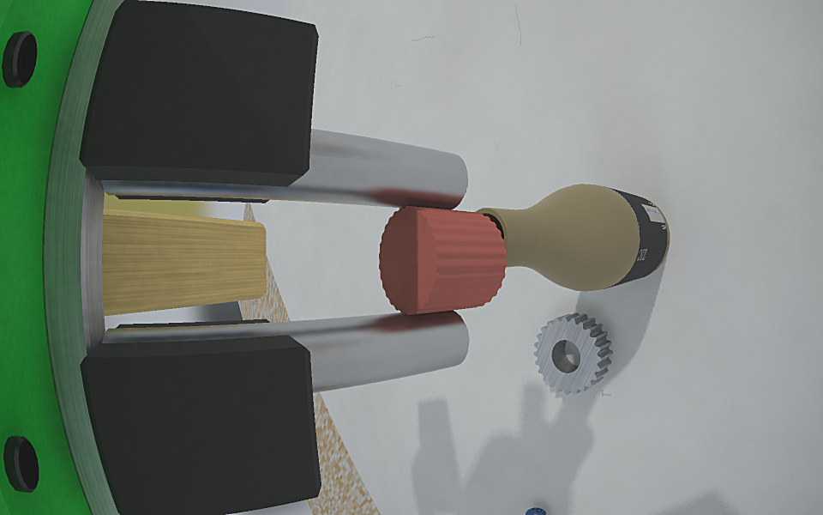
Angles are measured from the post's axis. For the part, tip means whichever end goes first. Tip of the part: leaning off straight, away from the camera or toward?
Toward
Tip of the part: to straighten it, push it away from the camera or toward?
Away
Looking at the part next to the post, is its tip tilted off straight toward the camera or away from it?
Its tip is tilted off toward the camera.
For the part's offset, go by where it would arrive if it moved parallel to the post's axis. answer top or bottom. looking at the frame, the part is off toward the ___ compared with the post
bottom
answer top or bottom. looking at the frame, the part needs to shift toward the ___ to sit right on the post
top
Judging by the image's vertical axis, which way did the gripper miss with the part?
Down
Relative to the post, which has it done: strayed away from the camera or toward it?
toward
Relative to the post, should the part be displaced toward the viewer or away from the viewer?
Away from the viewer
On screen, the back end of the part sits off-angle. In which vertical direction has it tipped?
Up
